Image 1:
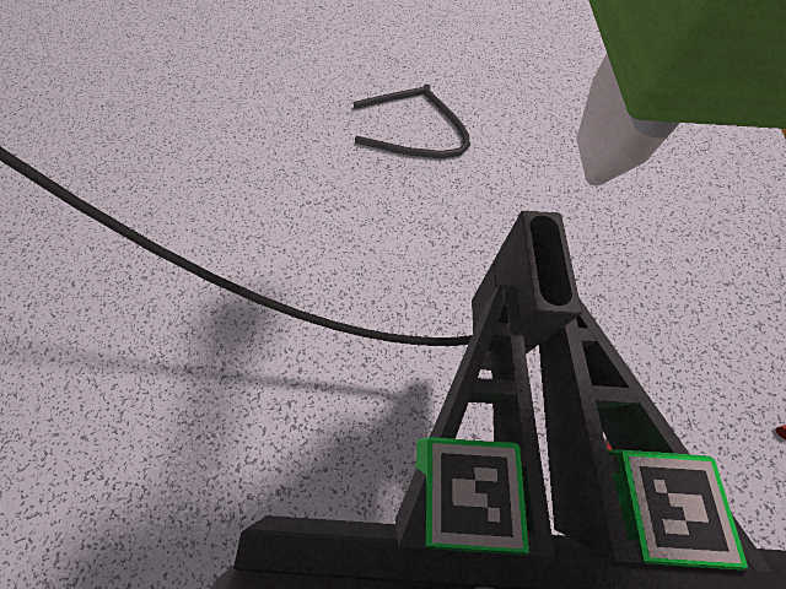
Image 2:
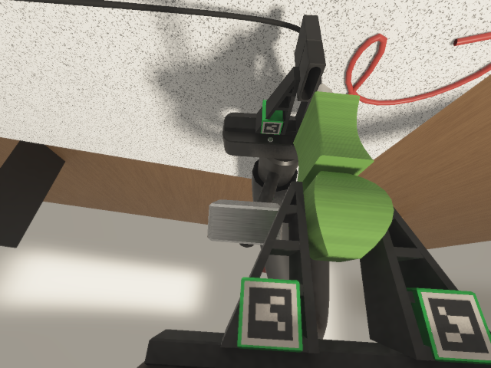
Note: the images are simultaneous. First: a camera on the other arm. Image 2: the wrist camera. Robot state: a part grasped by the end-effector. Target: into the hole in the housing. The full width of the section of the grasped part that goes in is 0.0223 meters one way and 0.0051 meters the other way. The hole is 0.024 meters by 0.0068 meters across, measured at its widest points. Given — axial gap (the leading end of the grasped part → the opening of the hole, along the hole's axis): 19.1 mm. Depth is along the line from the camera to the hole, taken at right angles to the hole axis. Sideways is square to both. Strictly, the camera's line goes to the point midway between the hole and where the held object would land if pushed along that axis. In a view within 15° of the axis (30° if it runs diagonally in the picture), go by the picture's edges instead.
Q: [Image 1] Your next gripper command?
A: Shift the part 5.4 mm right and 7.6 mm towards the camera. Then guide it straight in.

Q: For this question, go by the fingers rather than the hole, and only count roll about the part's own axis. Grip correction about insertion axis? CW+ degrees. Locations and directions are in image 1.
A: -2°

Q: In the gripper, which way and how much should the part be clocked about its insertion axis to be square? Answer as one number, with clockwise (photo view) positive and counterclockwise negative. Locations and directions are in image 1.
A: -2°

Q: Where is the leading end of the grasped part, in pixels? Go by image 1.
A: (589, 159)

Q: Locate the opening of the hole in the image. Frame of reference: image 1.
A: (549, 257)

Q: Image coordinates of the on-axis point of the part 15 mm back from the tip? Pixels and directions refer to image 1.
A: (644, 75)

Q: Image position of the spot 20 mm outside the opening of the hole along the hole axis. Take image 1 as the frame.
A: (602, 193)

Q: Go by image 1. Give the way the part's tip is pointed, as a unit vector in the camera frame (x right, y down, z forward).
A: [0.00, 0.44, 0.90]

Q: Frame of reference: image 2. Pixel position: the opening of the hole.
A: (310, 84)

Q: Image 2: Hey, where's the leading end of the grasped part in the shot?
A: (318, 94)

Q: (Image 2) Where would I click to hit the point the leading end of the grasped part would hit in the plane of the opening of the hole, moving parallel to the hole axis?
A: (315, 71)

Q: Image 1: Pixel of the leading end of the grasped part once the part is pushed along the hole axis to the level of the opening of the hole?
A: (544, 224)
